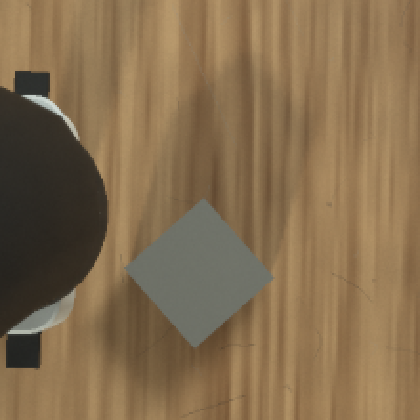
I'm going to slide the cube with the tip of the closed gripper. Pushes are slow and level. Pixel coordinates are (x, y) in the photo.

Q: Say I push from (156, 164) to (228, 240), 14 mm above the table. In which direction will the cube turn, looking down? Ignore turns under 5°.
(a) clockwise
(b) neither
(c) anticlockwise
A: a
